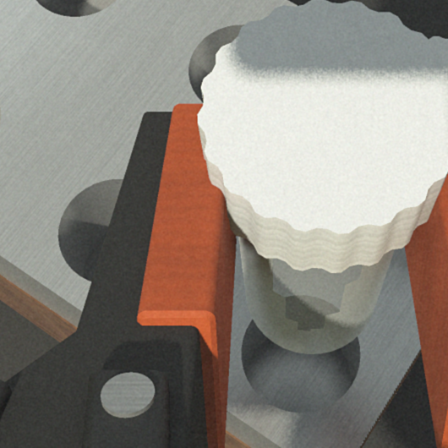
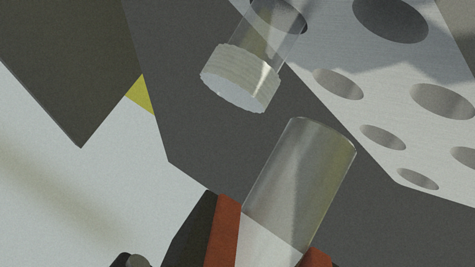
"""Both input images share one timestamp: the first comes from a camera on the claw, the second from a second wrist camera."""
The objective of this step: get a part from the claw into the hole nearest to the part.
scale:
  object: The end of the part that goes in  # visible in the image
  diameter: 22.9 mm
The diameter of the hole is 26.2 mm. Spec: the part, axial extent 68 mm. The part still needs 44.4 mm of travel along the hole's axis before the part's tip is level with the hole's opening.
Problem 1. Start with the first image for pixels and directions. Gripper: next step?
It's lined up and straight, so guide it straight in.
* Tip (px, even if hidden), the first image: [311, 291]
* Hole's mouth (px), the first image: [300, 352]
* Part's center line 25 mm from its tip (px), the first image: [316, 242]
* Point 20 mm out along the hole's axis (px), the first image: [302, 329]
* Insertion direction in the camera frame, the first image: [0.00, 0.38, 0.93]
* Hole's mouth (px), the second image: [389, 19]
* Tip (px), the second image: [323, 134]
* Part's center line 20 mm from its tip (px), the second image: [293, 191]
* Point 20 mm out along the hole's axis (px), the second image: [362, 70]
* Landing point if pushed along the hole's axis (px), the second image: [386, 18]
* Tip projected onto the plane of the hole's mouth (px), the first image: [304, 349]
